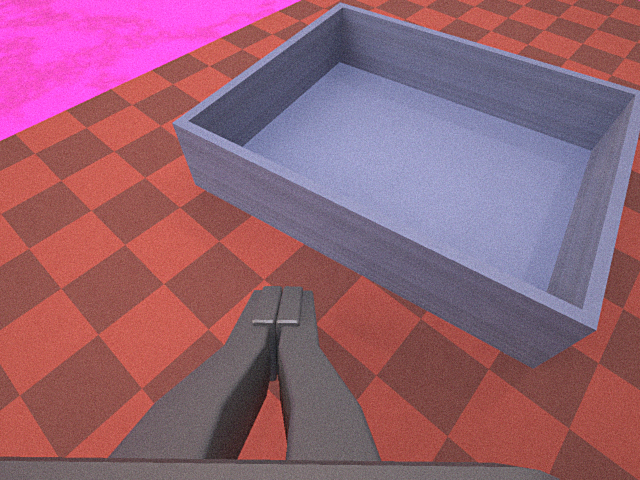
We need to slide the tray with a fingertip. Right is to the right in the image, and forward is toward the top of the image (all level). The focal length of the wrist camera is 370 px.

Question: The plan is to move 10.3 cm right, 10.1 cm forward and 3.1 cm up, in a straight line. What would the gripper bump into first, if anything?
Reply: The tray
